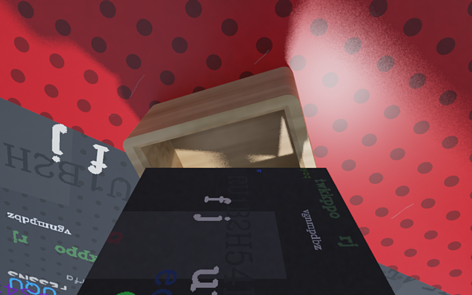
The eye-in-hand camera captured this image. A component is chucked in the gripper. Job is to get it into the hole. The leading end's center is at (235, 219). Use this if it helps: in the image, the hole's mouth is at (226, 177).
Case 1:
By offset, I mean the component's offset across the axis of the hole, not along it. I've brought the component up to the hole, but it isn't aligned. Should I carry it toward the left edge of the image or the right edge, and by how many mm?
The left edge, 6.3 mm
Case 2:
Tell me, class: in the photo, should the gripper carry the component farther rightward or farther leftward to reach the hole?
It should carry it farther leftward.
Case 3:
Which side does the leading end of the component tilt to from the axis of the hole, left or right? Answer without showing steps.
left
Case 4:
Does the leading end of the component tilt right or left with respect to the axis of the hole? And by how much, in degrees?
4° left
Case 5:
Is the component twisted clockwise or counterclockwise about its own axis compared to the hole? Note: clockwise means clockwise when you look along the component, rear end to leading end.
clockwise
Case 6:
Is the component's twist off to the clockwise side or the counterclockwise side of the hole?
clockwise
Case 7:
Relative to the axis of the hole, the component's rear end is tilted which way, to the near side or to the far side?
near side
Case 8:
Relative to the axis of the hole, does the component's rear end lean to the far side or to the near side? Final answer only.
near side
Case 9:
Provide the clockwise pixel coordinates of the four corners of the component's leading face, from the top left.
(149, 168), (322, 168), (311, 263), (160, 263)
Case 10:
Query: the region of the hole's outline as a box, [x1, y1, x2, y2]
[138, 111, 310, 228]
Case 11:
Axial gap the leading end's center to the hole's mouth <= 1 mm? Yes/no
no
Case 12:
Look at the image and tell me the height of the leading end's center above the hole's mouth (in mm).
24.7
